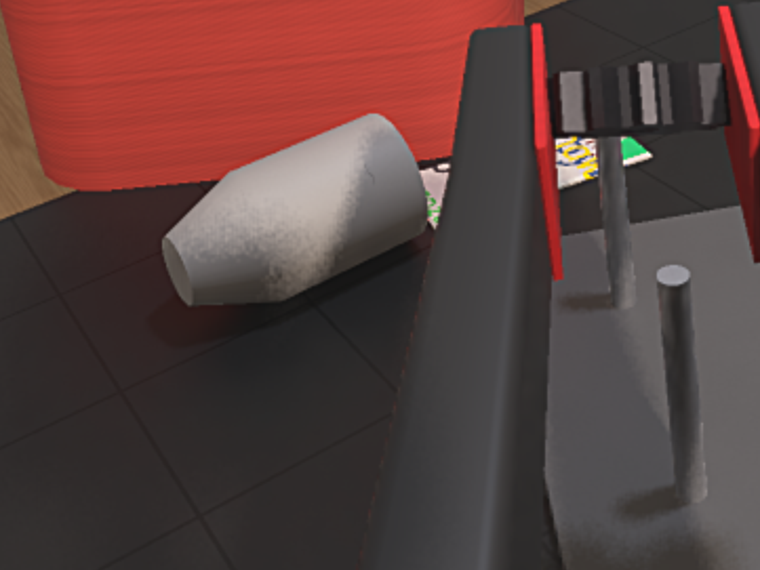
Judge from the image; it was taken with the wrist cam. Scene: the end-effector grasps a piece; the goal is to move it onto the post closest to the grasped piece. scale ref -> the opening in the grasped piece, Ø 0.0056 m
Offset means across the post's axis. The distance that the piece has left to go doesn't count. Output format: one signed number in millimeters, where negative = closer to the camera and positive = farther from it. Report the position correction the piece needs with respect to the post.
15
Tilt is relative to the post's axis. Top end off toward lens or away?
away
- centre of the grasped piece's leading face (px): [639, 131]
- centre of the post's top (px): [673, 275]
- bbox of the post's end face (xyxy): [656, 265, 689, 285]
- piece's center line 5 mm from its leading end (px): [636, 94]
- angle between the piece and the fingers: 132°
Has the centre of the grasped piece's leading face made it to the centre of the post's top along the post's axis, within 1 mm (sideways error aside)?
no
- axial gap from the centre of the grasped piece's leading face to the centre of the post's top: 35 mm
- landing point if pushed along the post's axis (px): [658, 339]
